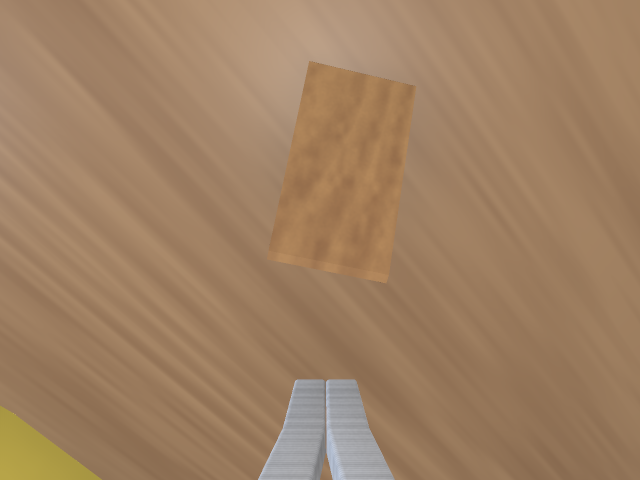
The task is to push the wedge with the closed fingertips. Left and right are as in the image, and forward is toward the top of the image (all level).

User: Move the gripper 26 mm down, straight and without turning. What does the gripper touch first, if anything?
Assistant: The table
